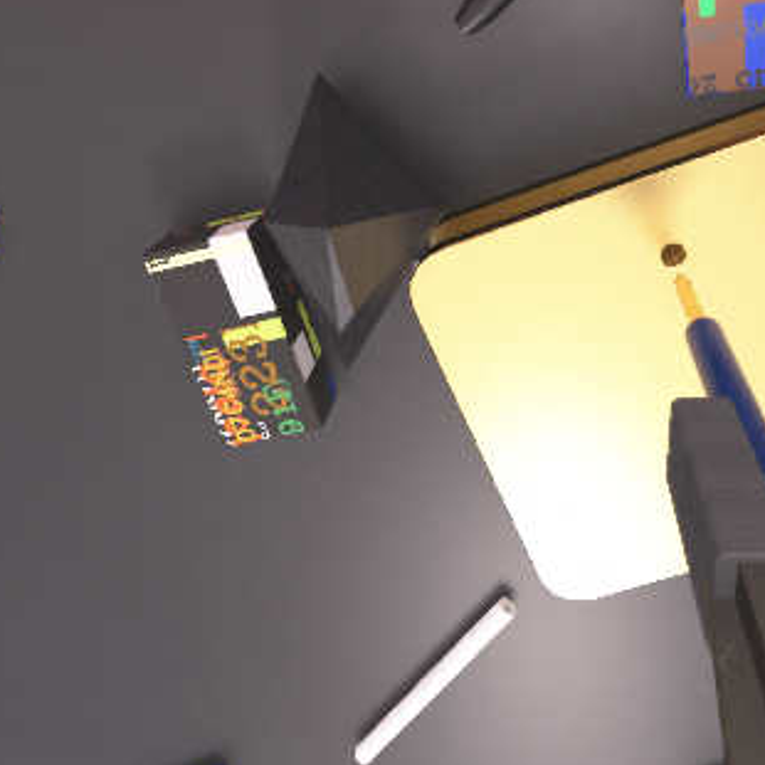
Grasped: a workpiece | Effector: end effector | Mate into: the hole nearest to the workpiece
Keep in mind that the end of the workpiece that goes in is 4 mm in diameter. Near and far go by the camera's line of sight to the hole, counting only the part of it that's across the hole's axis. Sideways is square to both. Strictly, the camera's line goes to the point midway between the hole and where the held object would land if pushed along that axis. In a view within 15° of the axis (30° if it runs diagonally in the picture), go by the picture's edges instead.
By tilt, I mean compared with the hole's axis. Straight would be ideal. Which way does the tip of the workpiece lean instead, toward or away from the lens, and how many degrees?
Away from the lens, 2°

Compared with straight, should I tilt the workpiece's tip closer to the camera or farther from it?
Closer to the camera.

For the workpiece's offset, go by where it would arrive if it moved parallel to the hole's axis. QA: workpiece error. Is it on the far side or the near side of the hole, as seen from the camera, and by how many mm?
Far side, 1.8 mm
